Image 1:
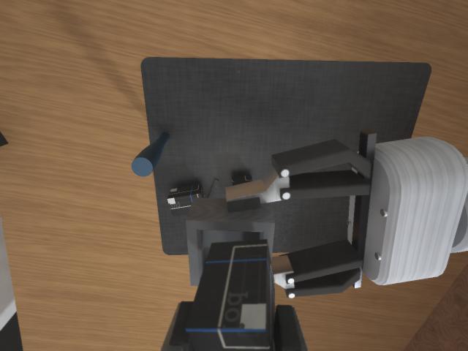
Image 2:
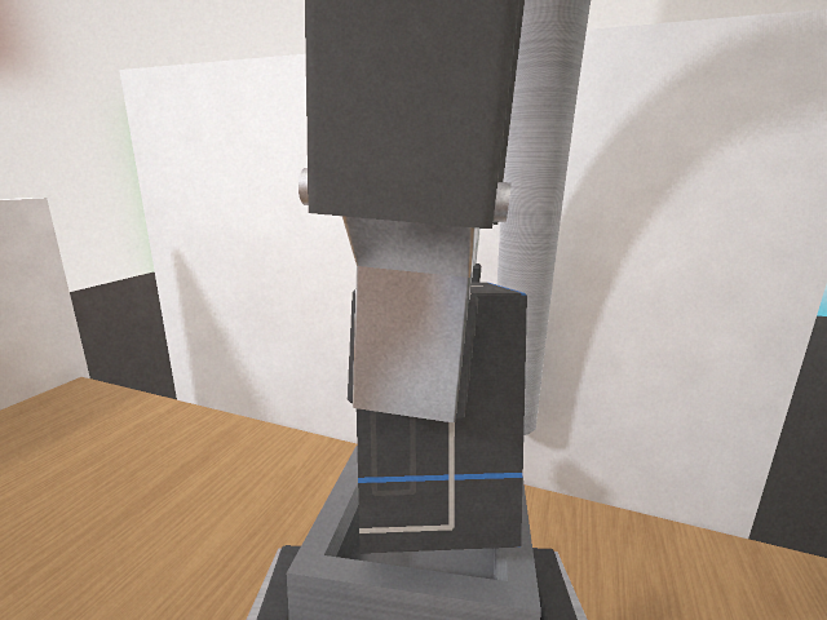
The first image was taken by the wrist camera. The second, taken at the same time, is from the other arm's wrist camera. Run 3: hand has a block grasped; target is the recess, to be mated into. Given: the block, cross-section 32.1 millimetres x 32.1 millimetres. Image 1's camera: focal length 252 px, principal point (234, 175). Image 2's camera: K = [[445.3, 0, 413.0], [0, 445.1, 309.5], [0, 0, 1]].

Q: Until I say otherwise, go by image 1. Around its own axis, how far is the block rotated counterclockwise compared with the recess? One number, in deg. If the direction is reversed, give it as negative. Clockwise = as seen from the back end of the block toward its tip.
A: 12

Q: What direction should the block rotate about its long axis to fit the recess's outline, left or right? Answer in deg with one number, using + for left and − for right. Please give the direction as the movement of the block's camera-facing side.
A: -12

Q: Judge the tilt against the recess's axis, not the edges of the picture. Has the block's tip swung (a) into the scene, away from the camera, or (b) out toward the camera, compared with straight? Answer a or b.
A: b

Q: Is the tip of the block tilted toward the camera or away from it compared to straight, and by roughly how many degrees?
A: Toward the camera, 2°

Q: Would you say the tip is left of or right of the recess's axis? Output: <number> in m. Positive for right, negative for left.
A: 0.0086

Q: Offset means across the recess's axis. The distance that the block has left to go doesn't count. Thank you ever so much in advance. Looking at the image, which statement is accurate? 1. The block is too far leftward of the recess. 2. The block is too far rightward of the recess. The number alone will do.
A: 2

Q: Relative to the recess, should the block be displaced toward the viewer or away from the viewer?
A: Away from the viewer

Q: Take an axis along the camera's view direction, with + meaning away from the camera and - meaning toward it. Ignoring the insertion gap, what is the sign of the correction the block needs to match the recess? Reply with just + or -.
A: +

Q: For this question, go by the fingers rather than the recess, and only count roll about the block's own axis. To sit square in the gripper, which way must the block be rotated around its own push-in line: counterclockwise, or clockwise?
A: It must be rotated clockwise, by 12 degrees.

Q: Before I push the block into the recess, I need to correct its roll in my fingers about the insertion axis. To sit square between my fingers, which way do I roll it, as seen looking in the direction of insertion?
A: Clockwise

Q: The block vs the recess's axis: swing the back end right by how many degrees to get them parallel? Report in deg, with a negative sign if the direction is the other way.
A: 6

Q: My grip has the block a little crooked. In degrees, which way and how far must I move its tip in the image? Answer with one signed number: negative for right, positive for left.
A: 6°
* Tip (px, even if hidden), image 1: (243, 261)
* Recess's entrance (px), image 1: (229, 256)
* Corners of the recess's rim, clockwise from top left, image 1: (199, 232), (260, 233), (257, 279), (202, 277)
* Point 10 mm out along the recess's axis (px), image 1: (229, 268)
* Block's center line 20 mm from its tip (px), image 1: (240, 290)
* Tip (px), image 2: (433, 506)
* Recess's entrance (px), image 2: (425, 507)
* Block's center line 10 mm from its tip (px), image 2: (433, 465)
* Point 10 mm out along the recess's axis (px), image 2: (426, 473)
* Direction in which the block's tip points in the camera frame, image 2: [0.01, 0.99, 0.13]
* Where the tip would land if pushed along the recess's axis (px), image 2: (432, 532)
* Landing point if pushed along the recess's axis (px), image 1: (243, 253)

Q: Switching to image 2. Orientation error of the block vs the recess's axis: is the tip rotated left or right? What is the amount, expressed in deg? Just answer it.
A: 2 degrees right
